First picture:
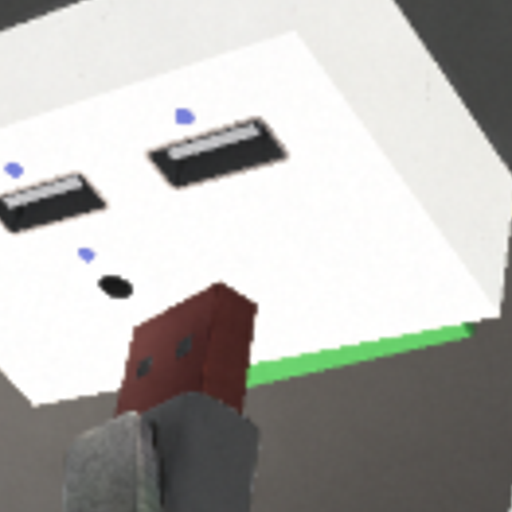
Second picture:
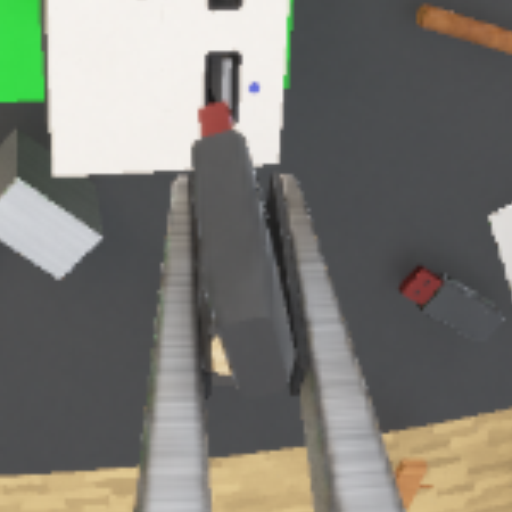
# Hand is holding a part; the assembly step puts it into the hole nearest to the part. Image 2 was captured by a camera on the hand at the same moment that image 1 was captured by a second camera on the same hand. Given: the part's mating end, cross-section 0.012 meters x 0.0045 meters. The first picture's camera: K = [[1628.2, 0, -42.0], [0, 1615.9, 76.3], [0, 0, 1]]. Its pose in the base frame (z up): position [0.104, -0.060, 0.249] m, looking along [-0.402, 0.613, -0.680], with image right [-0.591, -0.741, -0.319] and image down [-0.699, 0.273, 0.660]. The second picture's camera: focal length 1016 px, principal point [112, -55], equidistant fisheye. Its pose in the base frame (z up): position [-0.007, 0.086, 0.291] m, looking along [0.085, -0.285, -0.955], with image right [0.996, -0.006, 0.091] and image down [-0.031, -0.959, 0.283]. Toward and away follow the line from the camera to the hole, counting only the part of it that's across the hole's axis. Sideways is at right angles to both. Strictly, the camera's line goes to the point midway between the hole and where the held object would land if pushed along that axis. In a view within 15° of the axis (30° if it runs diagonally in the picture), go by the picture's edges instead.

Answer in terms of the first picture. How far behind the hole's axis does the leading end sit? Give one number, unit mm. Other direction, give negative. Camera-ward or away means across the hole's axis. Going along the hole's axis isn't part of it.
+2.3
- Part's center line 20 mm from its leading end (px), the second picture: [233, 211]

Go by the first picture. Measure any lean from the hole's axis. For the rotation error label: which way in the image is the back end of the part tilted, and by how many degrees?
Right, 5°

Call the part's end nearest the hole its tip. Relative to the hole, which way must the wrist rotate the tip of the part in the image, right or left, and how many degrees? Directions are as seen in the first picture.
Right, 5 degrees
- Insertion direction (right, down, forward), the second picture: [-0.09, -0.28, 0.95]
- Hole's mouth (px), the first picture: [215, 154]
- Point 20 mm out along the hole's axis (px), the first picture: [165, 317]
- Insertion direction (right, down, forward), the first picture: [0.32, -0.66, 0.68]

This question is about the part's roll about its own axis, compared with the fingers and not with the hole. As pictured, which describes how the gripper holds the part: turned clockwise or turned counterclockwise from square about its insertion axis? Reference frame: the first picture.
It's held turned counterclockwise from square.
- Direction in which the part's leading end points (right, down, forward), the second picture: [0.02, -0.30, 0.95]
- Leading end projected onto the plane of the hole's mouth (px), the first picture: [234, 178]
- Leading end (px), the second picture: [221, 138]
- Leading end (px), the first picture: [194, 314]
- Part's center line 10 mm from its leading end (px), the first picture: [176, 413]
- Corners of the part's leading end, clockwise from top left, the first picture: [131, 325], [220, 277], [260, 302], [170, 349]
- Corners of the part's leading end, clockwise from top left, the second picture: [196, 107], [226, 99], [246, 168], [216, 175]
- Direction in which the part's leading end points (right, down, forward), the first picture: [0.24, -0.73, 0.64]

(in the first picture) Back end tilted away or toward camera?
away

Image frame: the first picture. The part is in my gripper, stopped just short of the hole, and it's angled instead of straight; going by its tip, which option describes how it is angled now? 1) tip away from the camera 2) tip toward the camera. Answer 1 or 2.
2
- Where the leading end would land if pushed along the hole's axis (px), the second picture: [202, 90]

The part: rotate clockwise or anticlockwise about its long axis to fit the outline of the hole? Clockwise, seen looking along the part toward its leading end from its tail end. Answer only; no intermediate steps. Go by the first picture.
Clockwise

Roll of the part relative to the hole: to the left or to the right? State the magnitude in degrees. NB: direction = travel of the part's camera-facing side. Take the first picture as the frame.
16° left
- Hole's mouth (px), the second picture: [221, 89]
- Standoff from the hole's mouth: 16.9 mm
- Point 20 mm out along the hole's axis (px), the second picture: [247, 146]

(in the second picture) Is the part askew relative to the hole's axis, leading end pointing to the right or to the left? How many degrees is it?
6° right

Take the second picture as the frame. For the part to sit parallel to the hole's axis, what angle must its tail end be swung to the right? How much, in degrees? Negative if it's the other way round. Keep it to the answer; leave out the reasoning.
+6
